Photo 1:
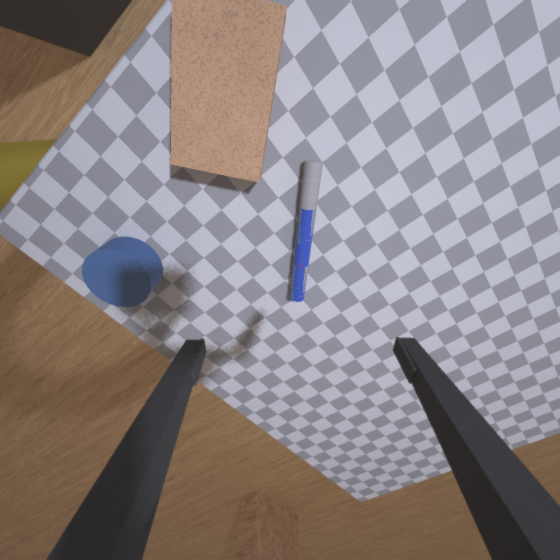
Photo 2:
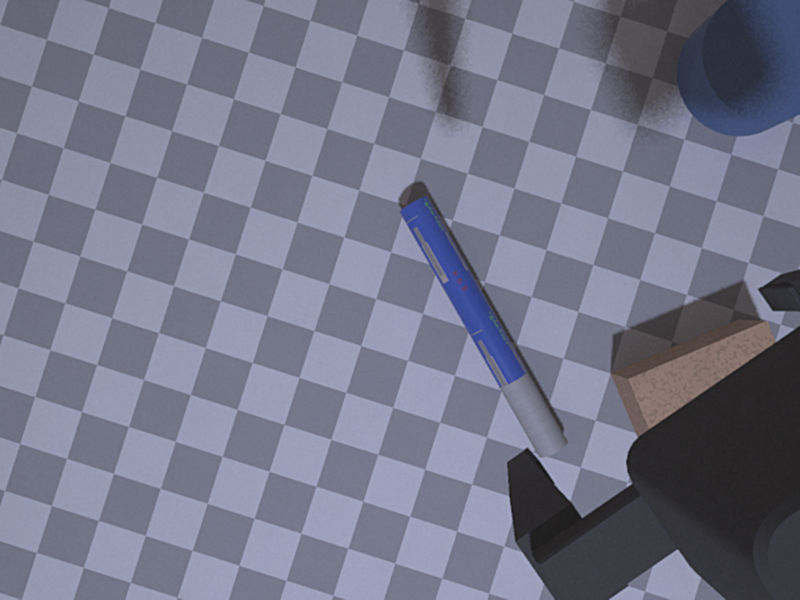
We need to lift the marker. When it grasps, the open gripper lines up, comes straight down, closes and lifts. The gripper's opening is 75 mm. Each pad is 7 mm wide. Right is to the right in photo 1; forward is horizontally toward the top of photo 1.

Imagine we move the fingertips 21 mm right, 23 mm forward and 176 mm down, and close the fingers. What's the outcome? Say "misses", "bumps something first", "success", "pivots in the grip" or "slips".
success

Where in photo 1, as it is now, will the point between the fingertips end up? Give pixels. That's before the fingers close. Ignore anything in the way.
(311, 190)

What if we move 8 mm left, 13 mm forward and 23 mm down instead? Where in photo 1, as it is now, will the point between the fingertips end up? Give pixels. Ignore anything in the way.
(279, 287)

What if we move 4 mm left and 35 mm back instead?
(288, 402)

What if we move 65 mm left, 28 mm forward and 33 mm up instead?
(49, 350)

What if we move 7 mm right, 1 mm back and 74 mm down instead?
(302, 264)

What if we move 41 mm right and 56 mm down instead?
(365, 276)

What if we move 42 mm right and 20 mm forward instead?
(417, 302)

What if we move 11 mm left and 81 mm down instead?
(274, 257)

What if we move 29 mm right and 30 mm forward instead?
(387, 277)
